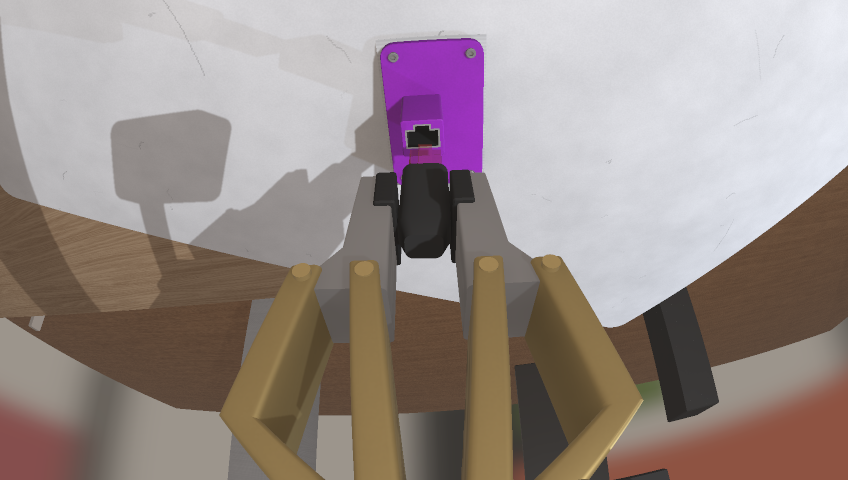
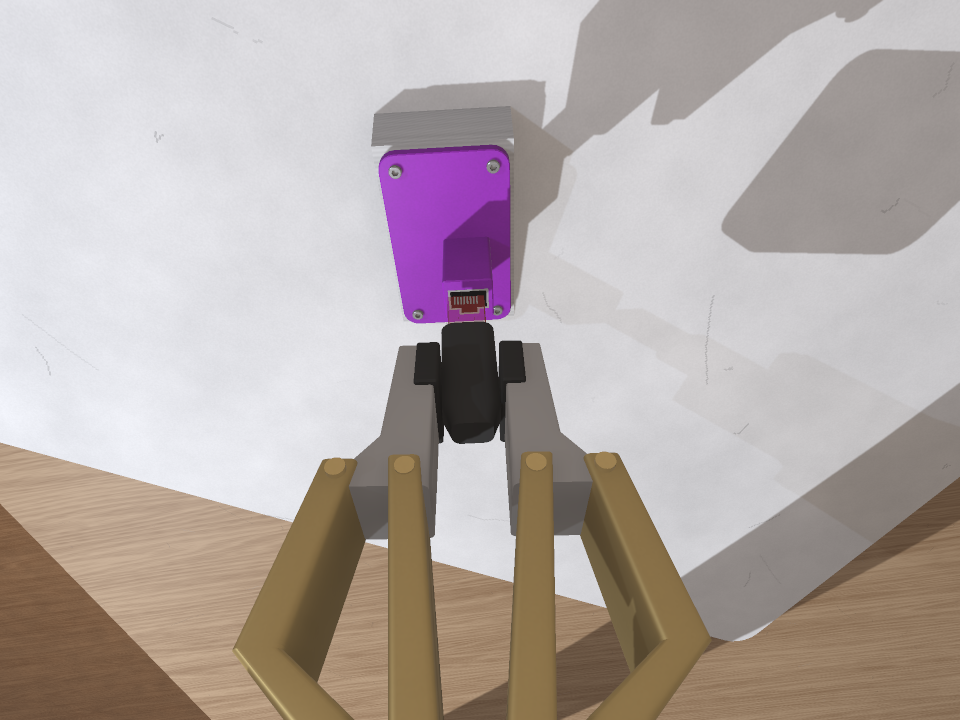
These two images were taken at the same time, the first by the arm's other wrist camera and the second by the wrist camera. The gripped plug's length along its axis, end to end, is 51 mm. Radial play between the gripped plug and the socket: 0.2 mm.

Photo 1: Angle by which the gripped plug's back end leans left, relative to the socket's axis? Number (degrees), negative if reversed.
1.3
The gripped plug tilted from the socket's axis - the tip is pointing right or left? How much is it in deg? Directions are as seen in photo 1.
Right, 1.3°
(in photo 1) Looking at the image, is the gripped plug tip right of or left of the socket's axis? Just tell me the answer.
Right
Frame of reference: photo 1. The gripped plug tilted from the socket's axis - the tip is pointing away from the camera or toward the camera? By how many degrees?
Away, 1.7°
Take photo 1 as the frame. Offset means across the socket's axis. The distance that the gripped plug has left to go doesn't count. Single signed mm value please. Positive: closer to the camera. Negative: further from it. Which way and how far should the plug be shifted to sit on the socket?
4.0
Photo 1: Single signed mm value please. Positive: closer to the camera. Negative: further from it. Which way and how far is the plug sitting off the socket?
-4.0
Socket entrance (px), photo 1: (422, 138)
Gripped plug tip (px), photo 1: (425, 156)
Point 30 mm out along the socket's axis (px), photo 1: (423, 183)
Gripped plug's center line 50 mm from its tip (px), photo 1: (424, 245)
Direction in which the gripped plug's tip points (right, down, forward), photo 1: [0.01, -0.66, 0.75]
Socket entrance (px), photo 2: (468, 299)
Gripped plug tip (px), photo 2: (465, 303)
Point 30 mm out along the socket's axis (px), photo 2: (470, 363)
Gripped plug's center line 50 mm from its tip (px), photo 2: (472, 430)
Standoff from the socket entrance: 6.9 mm
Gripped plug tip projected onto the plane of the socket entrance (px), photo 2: (465, 290)
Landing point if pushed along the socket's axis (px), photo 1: (425, 147)
